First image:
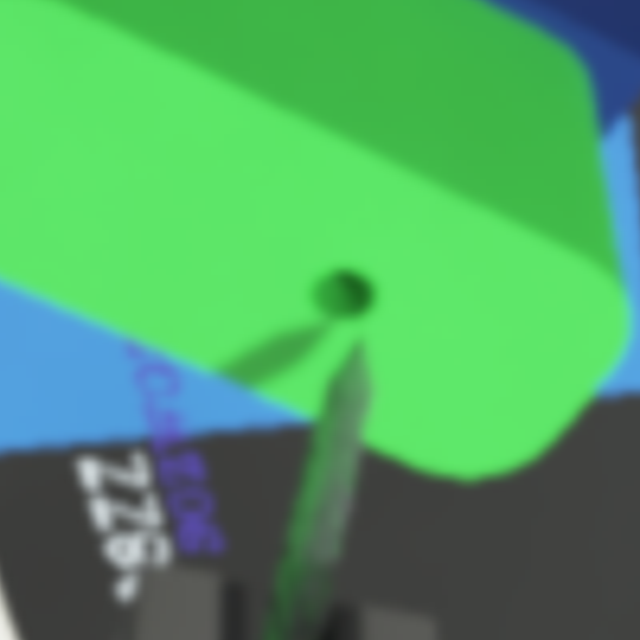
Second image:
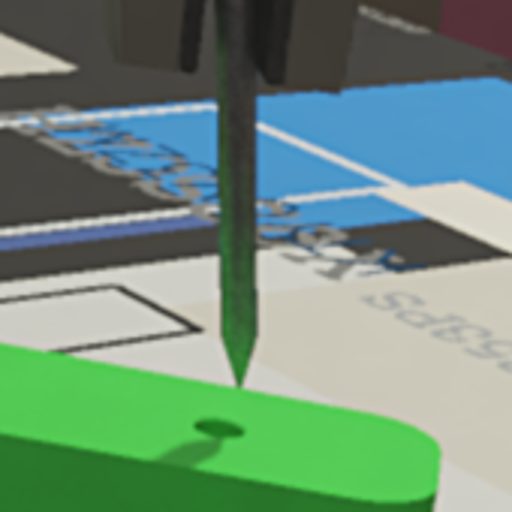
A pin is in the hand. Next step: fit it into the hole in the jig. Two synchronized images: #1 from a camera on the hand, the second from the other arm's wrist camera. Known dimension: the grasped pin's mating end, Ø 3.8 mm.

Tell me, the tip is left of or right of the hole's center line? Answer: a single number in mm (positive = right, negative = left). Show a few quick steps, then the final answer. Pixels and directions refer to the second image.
Tip at (239, 387), hole at (218, 427)
Gap along the axis ≈ 4.4 mm
Pushed straight in, it lands at (234, 429)
Its miss has a component of 15.6 px right
Scale that way ≈ 10.12 px/mm
Offset = 15.6 / 10.12 = 1.5 mm
Final answer: +1.5
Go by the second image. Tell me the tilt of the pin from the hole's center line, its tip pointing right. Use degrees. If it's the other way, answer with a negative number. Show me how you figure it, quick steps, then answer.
Tip at (239, 387)
30 mm back along its center line: (236, 89)
If it were straight, that would be at (280, 79)
The difference has a component of 42.2 px left
At about 11.03 px/mm, that's 42.2 / 11.03 = 3.8 mm
Its back end leans asin(3.8 / 30) = 7° that way, so its tip points right
Final answer: +7
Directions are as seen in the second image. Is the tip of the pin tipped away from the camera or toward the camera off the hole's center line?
Away
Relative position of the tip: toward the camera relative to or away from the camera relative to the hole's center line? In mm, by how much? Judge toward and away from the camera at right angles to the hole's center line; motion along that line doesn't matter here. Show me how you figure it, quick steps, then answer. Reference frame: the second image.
The second image: tip at (239, 387), hole at (218, 427)
The first image: tip at (361, 339), hole at (342, 297)
Let g be the gap along the axis, d the offset away from the second image's camera, and s the offset to the right in the second image
s ≈ 1.5 mm
In the second image it looks 4.2 mm out along the axis: 0.94 g + 0.35 d = 4.2
In the first image it looks 3.3 mm out along the axis: 0.62 g - 0.69 d + 0.38 s = 3.3
Solving: g = 4.5 mm, d = 0.0 mm
Final answer: 0.0 mm
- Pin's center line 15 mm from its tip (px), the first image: (328, 478)
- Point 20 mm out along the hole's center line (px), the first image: (346, 468)
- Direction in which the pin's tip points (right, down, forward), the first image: [0.18, -0.70, 0.69]
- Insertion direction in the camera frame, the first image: [0.00, -0.66, 0.75]
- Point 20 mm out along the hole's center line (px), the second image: (244, 230)
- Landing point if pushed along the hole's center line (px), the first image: (360, 303)
